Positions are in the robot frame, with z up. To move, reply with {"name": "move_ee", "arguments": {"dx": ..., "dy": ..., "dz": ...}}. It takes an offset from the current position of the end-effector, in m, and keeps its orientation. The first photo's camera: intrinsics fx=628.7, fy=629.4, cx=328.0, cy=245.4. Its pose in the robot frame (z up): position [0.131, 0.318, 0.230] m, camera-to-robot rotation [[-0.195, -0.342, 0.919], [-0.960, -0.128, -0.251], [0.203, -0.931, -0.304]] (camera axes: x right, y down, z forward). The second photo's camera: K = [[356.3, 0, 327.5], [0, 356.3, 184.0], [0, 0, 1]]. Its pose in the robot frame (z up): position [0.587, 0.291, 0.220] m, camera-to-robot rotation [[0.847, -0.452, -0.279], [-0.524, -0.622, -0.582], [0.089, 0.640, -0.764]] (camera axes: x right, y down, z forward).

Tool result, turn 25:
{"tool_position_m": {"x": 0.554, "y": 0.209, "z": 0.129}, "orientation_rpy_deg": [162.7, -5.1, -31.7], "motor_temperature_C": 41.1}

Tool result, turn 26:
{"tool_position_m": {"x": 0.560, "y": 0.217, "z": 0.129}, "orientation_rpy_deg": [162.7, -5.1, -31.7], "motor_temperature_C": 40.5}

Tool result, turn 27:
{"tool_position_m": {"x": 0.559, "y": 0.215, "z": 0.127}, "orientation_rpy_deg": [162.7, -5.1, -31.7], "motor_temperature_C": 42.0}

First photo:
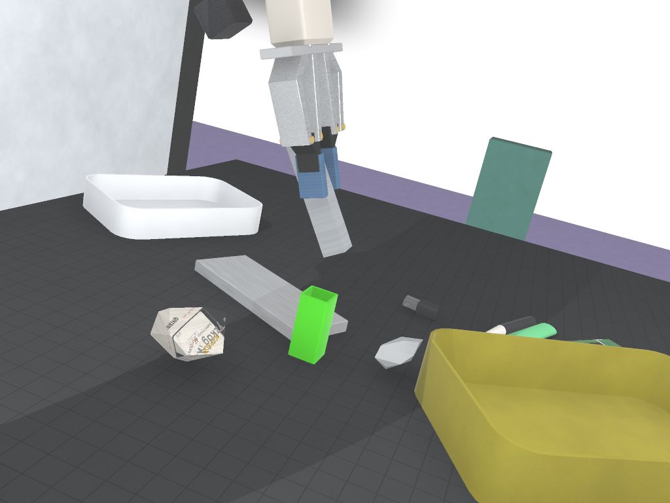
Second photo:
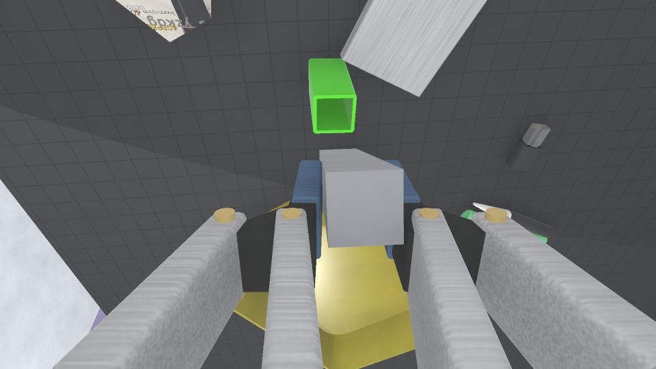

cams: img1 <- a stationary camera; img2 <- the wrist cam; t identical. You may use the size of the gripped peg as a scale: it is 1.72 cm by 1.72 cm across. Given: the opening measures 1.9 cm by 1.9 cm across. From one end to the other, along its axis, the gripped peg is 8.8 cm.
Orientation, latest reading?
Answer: [162.7, -5.1, -31.7]
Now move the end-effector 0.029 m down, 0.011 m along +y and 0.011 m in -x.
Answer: {"name": "move_ee", "arguments": {"dx": -0.011, "dy": 0.011, "dz": -0.029}}
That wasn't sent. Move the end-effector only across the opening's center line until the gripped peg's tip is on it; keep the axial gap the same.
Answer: {"name": "move_ee", "arguments": {"dx": 0.005, "dy": 0.005, "dz": 0.000}}
